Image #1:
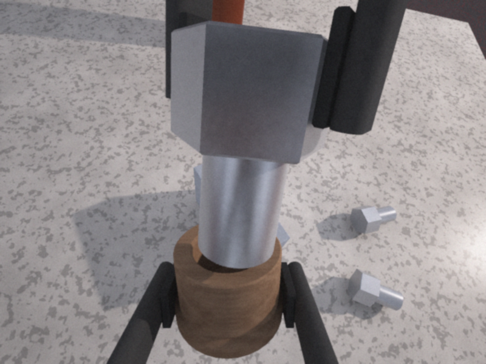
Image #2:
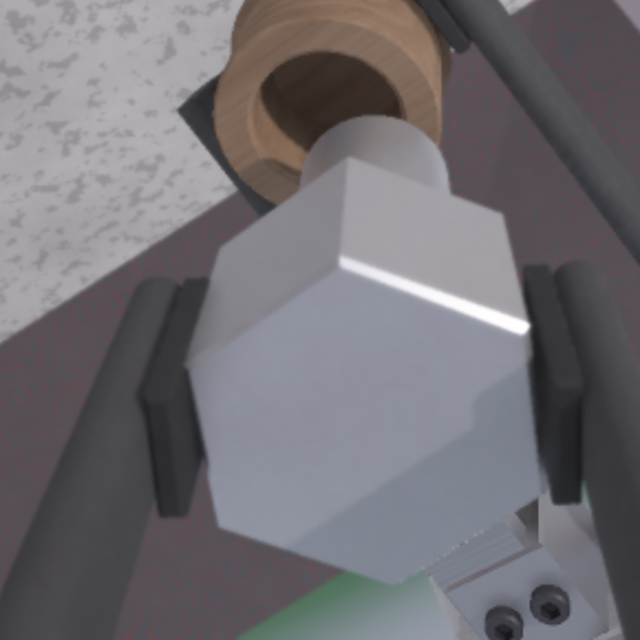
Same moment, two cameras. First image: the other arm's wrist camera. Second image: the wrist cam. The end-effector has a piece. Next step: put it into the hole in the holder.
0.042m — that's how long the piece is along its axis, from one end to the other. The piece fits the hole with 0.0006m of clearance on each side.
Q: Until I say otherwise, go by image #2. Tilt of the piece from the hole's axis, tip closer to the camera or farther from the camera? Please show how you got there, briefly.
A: Tip at [374, 180]
30 mm back along its center line: [370, 334]
If it were straight, that would be at [354, 365]
The difference has a component of 30.9 px closer to the camera
At about 8.83 px/mm, that's 30.9 / 8.83 = 3.5 mm
Its back end leans asin(3.5 / 30) = 7° that way, so its tip points farther from the camera
So: farther

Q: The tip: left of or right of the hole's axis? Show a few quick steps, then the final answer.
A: Tip at [374, 180], hole at [326, 122]
Gap along the axis ≈ 5.8 mm
Pushed straight in, it lands at [377, 154]
Its miss has a component of 55.5 px right
Scale that way ≈ 8.07 px/mm
Offset = 55.5 / 8.07 = 6.9 mm
So: right

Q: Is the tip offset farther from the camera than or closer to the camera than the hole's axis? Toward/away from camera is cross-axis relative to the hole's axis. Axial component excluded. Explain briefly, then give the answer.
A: Image #2: tip at [374, 180], hole at [326, 122]
Image #1: tip at [235, 245], hole at [227, 245]
Let g be the gap along the axis, d the offset away from image #2's camera, and s the offset to the right in image #2
s ≈ 6.9 mm
In image #2 it looks 5.5 mm out along the axis: 0.51 g + 0.86 d - 0.05 s = 5.5
In image #1 it looks -0.1 mm out along the axis: 0.78 g - 0.39 d - 0.48 s = -0.1
Solving: g = 5.8 mm, d = 3.4 mm
So: farther
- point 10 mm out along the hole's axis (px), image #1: [227, 213]
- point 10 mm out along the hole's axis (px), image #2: [317, 166]
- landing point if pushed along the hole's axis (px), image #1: [236, 265]

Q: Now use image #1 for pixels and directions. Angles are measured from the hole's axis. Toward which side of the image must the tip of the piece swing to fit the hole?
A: Right

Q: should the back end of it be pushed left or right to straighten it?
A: left
